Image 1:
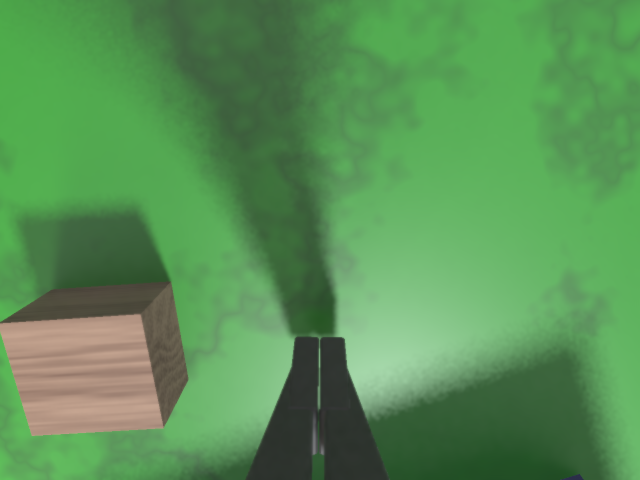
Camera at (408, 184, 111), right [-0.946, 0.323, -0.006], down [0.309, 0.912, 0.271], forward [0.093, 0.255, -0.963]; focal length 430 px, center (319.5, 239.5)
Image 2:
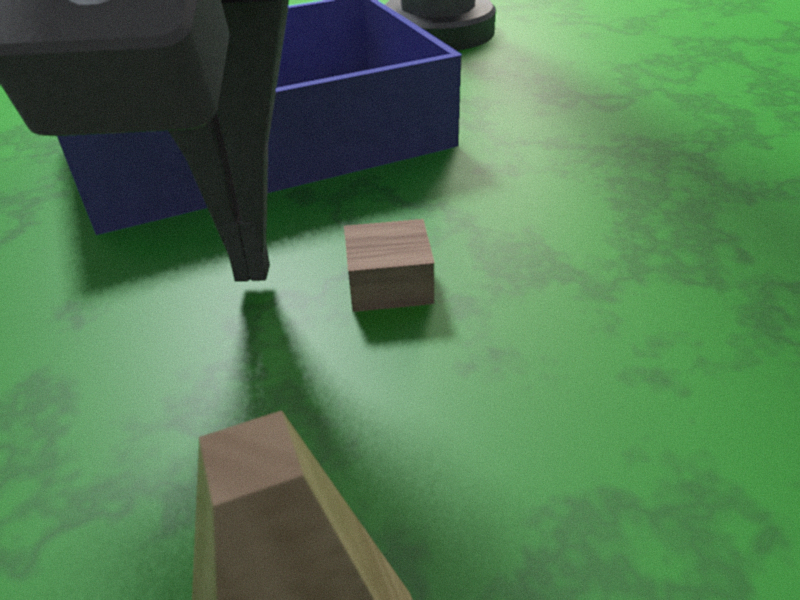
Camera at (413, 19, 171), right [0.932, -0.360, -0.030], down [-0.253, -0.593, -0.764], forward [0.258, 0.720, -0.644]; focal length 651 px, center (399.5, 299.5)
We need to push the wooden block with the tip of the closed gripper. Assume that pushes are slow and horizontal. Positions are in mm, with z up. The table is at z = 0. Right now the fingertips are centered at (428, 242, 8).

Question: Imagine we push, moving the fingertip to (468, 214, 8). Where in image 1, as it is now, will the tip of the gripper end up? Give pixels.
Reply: (142, 309)

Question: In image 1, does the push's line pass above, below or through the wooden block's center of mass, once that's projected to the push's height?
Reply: Above it

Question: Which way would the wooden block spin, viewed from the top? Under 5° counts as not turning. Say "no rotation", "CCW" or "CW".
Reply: CCW
